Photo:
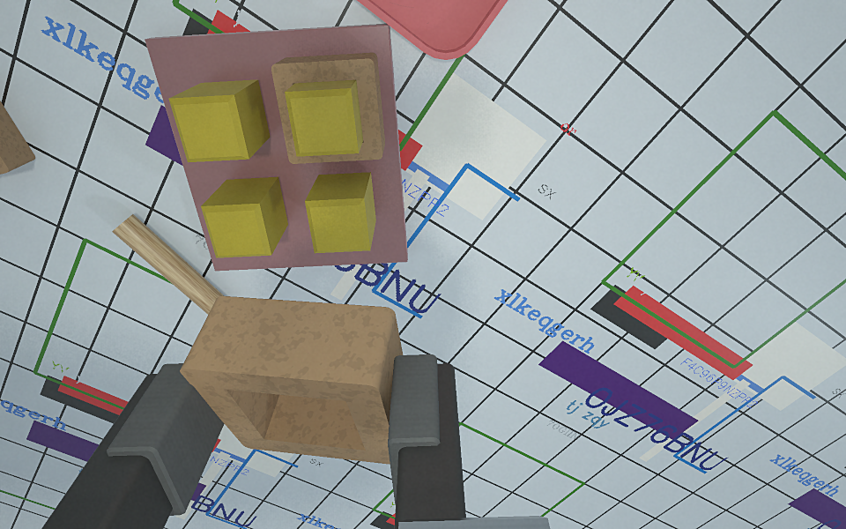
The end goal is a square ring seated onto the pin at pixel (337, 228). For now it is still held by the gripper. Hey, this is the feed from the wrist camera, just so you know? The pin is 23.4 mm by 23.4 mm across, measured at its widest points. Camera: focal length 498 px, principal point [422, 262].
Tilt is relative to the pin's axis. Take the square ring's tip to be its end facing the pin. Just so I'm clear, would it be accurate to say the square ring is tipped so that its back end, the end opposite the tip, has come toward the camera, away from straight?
No
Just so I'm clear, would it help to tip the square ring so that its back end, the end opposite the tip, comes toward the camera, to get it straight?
Yes
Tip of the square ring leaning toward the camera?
Yes
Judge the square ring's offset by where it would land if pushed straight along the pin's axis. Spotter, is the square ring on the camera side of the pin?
Yes
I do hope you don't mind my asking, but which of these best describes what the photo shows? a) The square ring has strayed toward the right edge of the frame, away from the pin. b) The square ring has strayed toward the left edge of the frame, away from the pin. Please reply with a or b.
a
